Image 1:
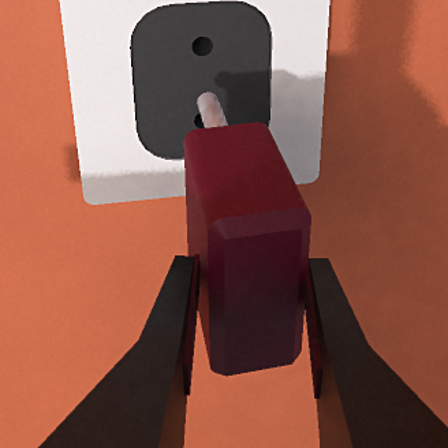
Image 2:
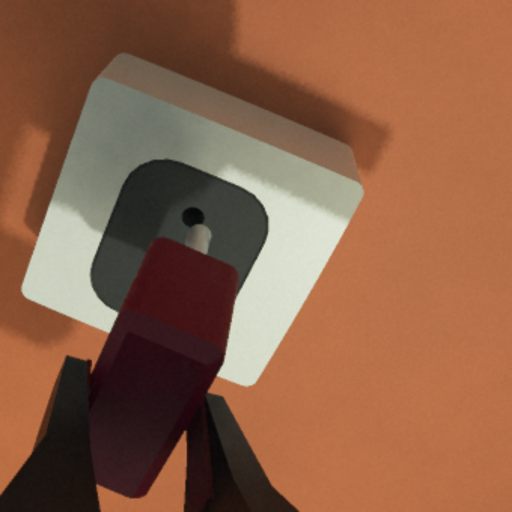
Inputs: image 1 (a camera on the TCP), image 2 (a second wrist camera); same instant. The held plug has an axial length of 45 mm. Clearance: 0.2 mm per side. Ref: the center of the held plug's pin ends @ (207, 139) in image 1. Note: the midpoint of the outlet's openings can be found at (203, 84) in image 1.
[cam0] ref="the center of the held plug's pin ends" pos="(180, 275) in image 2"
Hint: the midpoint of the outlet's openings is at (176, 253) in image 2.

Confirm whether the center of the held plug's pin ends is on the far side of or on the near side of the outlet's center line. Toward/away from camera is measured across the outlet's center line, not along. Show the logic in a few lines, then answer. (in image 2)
Image 2: tip at (180, 275), outlet at (176, 253)
Image 1: tip at (207, 139), outlet at (203, 84)
Let g be the gap along the axis, d the offset away from image 2's camera, and s the offset to the right in image 2
s ≈ 1.9 mm
In image 2 it looks 3.7 mm out along the axis: 0.5 g + 0.87 d - 0.01 s = 3.7
In image 1 it looks 11.4 mm out along the axis: 0.46 g - 0.89 d - 0.06 s = 11.4
Solving: g = 15.8 mm, d = -4.8 mm
So: Near side
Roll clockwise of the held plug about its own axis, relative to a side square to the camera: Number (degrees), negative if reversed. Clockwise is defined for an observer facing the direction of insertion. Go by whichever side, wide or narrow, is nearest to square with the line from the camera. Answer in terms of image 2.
6
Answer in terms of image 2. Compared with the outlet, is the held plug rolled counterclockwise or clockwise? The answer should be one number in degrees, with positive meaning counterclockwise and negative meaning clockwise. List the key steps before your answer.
Across its tip, its midline runs from (170, 270) to (190, 279)
Matched to the outlet, that would run from (170, 270) to (190, 279)
So it's rolled about 0°
So: 0
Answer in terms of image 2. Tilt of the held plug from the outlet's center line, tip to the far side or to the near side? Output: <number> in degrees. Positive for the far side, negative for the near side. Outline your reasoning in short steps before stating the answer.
Tip at (180, 275)
30 mm back along its center line: (150, 362)
If it were straight, that would be at (156, 371)
The difference has a component of 7.3 px to the near side
At about 4.98 px/mm, that's 7.3 / 4.98 = 1.5 mm
Its back end leans asin(1.5 / 30) = 3° that way, so its tip points to the far side
So: 3
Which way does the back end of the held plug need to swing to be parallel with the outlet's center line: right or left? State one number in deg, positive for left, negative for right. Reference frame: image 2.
-2
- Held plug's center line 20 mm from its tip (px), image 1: (227, 199)
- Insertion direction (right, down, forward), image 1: [-0.15, -0.40, 0.90]
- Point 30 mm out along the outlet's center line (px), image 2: (154, 334)
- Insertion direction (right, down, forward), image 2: [0.21, -0.36, 0.91]
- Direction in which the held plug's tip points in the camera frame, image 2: [0.24, -0.30, 0.92]
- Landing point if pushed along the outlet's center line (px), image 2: (190, 236)
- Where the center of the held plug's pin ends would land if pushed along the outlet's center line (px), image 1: (198, 104)
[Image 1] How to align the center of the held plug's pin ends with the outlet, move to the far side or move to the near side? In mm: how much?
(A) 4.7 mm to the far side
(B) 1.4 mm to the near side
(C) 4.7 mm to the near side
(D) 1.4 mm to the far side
C
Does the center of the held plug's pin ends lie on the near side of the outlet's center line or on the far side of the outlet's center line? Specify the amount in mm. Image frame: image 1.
Far side, 4.7 mm
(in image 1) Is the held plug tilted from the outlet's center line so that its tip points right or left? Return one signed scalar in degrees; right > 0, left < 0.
-2
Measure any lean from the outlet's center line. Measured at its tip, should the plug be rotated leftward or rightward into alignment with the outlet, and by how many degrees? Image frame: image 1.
Rightward, 2°
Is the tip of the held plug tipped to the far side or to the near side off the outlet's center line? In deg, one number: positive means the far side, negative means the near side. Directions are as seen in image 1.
-3
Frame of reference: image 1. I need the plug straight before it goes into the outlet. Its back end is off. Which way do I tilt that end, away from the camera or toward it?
Toward the camera.
